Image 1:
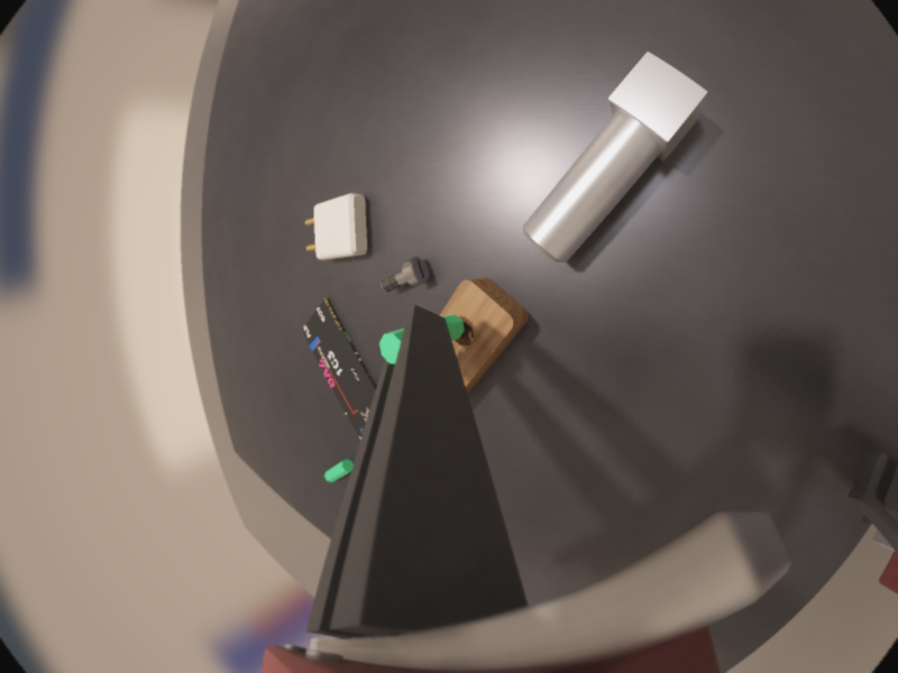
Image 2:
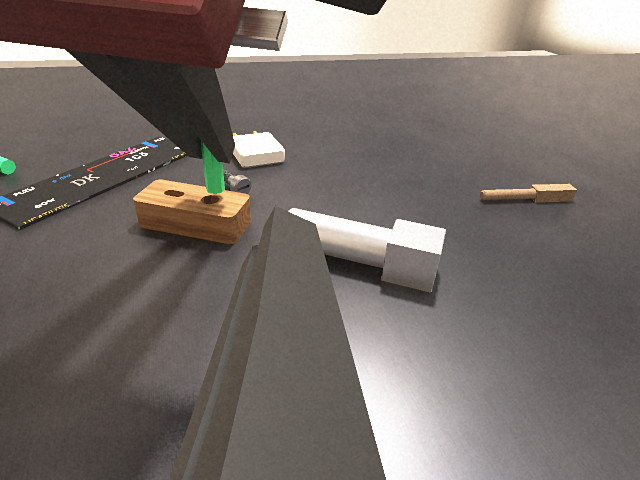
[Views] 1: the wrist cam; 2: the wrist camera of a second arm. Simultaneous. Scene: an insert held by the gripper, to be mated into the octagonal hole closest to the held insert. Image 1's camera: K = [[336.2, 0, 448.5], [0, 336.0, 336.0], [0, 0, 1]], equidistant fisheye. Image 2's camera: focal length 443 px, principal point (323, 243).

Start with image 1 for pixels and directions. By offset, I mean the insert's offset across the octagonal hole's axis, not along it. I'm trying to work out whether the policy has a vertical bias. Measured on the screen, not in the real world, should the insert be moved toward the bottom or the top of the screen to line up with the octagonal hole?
Bottom

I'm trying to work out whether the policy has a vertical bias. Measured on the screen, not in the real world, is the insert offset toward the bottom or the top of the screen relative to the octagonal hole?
Top
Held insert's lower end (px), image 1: (453, 326)
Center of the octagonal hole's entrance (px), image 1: (462, 333)
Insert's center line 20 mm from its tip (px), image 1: (426, 336)
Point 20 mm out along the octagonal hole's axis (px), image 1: (438, 344)
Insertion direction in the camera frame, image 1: [0.53, -0.21, 0.82]
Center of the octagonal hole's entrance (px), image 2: (210, 199)
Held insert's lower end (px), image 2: (215, 189)
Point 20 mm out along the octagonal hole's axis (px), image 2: (206, 170)
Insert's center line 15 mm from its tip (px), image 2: (213, 168)
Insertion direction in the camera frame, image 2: [-0.05, 0.82, 0.57]
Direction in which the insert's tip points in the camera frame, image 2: [-0.04, 0.83, 0.56]
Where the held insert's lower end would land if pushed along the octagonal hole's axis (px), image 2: (216, 197)
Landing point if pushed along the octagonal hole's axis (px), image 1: (459, 324)
